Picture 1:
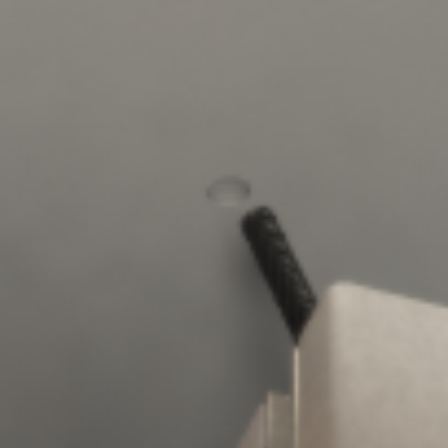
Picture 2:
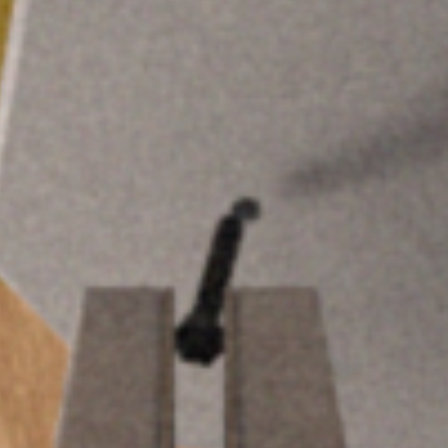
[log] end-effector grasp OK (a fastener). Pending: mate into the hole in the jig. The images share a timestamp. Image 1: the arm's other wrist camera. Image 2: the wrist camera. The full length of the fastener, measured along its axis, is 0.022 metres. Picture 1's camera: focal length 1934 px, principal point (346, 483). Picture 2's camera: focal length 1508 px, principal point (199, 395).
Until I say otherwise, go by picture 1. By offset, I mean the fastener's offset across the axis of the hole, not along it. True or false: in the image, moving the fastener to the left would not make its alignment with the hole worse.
True
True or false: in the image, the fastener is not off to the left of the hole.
True
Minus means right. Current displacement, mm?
-2.0 mm
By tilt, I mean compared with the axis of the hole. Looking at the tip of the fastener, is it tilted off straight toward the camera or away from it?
Away
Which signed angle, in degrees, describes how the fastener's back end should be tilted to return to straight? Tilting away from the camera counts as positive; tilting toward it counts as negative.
+3.9°
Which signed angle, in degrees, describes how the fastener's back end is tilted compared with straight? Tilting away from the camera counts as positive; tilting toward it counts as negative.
-3.9°
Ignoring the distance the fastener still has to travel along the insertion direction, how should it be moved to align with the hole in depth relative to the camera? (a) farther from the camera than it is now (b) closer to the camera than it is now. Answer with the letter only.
a
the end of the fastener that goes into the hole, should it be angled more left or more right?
right
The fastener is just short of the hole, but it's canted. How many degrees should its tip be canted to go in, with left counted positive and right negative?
-14.2°
